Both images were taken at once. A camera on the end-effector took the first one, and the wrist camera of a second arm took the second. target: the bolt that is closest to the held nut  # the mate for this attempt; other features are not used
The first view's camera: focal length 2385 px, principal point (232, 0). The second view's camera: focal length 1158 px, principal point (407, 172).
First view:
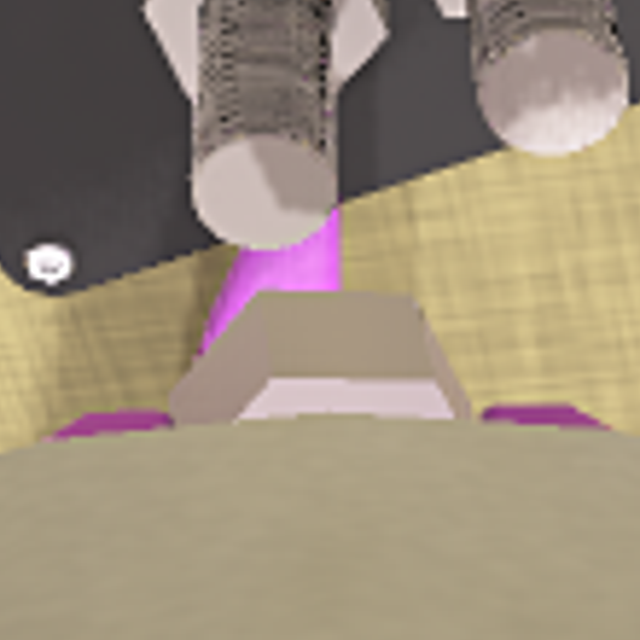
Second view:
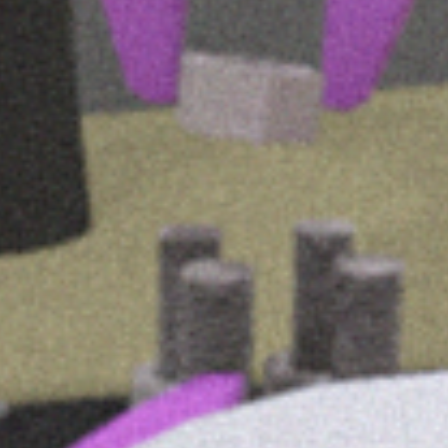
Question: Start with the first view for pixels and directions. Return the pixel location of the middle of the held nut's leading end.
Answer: (319, 395)
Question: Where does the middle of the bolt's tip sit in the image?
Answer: (263, 194)
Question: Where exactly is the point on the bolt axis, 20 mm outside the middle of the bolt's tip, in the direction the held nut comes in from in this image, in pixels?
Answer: (262, 354)
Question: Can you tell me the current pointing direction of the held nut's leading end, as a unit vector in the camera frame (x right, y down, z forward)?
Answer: [-0.09, -0.50, 0.86]
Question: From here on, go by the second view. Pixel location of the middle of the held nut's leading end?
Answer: (244, 132)
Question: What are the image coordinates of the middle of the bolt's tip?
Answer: (218, 268)
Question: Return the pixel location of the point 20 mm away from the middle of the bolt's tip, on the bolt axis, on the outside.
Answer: (220, 141)
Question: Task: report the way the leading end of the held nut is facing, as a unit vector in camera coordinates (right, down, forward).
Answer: [-0.14, 0.98, 0.15]
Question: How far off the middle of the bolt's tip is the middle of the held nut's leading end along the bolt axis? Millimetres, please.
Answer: 21.9 mm
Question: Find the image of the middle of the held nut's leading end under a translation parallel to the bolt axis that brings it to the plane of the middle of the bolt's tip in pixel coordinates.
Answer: (242, 273)
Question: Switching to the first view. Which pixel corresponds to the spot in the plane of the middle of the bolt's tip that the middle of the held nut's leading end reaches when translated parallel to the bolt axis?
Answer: (315, 216)
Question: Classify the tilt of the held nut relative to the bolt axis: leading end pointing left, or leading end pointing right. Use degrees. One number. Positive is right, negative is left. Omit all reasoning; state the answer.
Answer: -6.0
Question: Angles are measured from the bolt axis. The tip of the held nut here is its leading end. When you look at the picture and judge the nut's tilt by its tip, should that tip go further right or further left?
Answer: The tip should go further right.
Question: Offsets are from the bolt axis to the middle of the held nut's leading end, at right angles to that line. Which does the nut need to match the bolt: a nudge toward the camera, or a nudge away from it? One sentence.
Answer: It needs a nudge toward the camera.
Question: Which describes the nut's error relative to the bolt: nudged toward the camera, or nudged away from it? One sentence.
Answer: It's nudged away from the camera.
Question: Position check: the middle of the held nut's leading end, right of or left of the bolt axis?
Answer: right
